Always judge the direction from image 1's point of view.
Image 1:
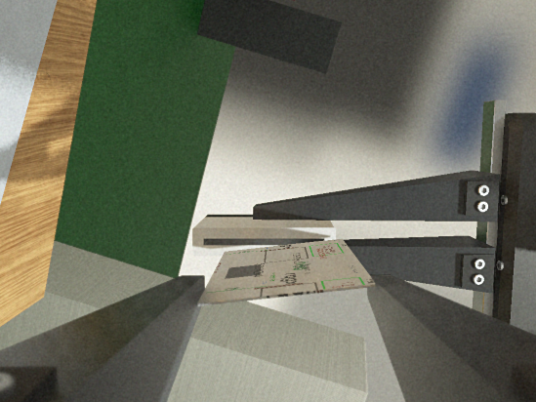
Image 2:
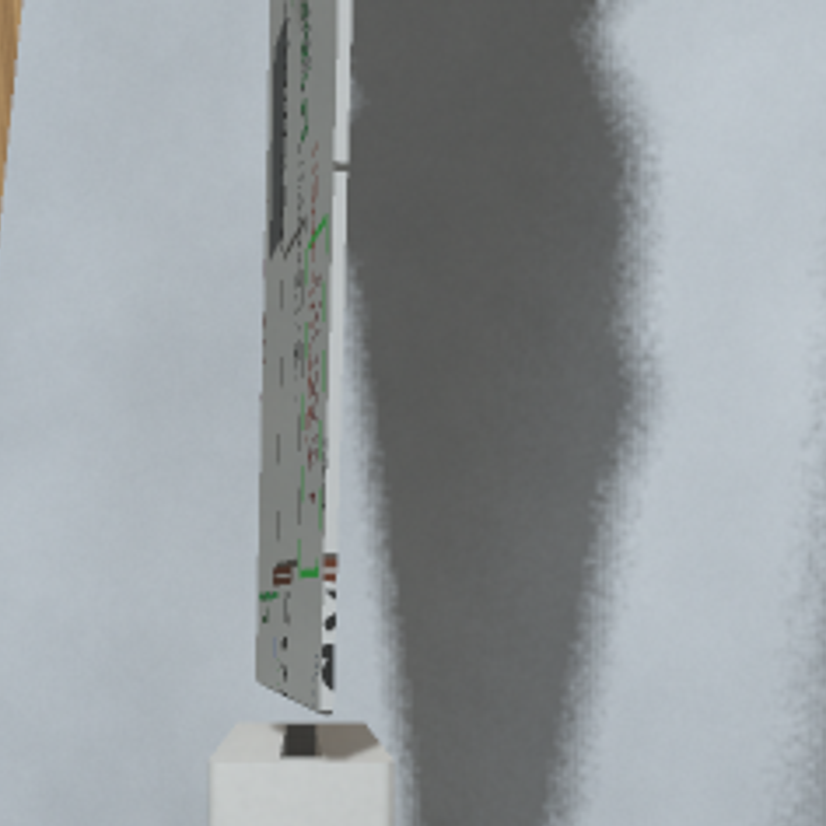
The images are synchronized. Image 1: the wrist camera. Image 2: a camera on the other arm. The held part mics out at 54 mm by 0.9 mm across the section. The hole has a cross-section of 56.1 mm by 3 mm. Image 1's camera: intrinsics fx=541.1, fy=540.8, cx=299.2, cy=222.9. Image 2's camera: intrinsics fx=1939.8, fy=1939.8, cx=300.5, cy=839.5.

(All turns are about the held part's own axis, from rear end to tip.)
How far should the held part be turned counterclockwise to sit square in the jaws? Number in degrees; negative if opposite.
-6
